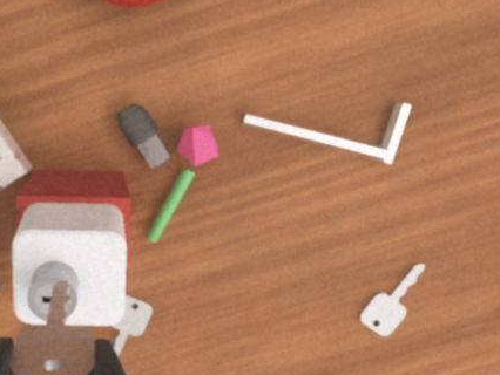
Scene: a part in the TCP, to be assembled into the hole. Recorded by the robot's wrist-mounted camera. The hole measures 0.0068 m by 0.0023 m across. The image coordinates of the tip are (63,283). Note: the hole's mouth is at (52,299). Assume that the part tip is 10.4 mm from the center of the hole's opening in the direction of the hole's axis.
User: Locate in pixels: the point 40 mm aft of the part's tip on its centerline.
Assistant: (52,365)
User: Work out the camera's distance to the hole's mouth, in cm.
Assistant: 18.2 cm
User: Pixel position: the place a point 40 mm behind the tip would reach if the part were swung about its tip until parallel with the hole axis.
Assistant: (52,365)
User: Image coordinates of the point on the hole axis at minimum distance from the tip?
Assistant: (49,316)
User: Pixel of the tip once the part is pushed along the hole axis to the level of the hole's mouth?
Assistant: (66,268)
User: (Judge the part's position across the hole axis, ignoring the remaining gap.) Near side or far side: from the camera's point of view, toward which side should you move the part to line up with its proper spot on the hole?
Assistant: Far side
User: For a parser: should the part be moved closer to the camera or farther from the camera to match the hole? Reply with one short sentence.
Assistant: It should be moved farther from the camera.
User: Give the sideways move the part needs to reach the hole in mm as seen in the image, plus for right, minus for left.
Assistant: -3.0 mm
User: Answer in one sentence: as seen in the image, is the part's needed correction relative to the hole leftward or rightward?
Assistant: Its needed correction is leftward.
